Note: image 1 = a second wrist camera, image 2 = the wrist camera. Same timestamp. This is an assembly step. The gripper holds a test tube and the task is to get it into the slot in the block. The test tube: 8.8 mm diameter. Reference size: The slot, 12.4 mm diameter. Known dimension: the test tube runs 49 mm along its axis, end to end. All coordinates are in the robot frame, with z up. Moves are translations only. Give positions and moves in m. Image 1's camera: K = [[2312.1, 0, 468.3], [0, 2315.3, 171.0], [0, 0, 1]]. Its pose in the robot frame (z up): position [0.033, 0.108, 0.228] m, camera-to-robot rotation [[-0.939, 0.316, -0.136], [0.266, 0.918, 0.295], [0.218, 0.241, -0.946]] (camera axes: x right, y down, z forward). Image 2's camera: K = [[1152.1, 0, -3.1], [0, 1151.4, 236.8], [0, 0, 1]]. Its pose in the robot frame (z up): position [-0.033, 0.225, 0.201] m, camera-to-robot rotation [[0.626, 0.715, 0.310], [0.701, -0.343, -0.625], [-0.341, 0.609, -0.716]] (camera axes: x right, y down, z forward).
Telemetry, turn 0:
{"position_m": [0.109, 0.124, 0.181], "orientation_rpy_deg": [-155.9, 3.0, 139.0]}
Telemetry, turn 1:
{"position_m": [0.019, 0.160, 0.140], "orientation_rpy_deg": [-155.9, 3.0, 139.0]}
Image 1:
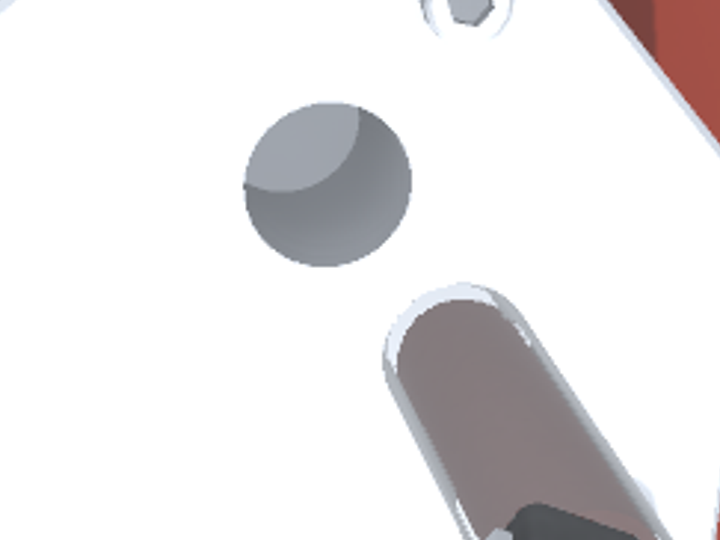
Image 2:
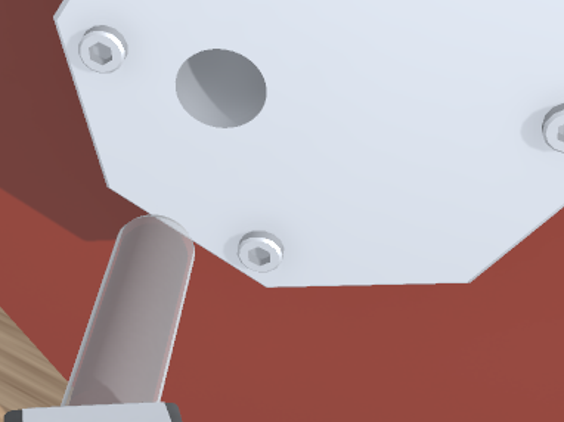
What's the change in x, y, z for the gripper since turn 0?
[-0.090, 0.036, -0.041]
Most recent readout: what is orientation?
[-155.9, 3.0, 139.0]
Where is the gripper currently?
[0.019, 0.160, 0.140]
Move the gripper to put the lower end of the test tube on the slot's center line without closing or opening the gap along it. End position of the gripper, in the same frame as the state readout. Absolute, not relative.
[0.020, 0.159, 0.140]
